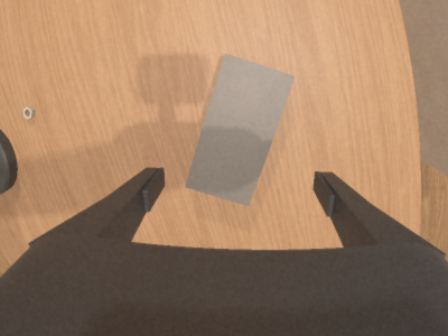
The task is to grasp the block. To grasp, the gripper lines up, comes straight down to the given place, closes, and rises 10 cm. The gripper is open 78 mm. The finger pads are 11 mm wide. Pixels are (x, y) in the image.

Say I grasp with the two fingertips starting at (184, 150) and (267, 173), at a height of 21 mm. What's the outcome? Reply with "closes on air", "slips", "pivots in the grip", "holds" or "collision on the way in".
holds
